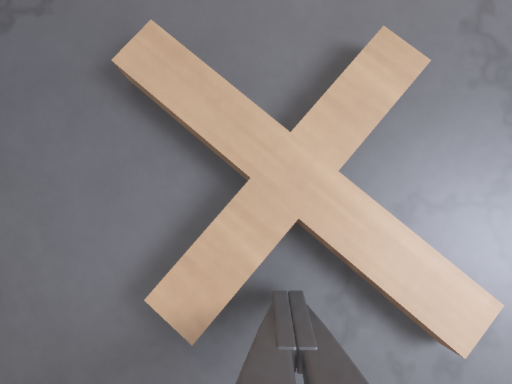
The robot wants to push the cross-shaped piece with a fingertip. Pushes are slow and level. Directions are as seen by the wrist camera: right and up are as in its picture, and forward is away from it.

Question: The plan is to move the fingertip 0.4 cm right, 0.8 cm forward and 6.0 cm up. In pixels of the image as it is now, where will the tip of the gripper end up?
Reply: (294, 143)

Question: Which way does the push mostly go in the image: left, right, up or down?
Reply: up

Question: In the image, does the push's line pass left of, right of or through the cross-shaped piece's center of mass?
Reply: Through it

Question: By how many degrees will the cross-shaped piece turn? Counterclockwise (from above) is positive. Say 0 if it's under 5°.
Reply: 0

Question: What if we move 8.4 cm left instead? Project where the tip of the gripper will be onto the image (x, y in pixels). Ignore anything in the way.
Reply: (61, 300)

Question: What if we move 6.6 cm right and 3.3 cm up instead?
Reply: (464, 212)

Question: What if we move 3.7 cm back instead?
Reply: (303, 355)

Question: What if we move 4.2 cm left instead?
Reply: (174, 300)

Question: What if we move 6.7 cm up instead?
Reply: (287, 121)
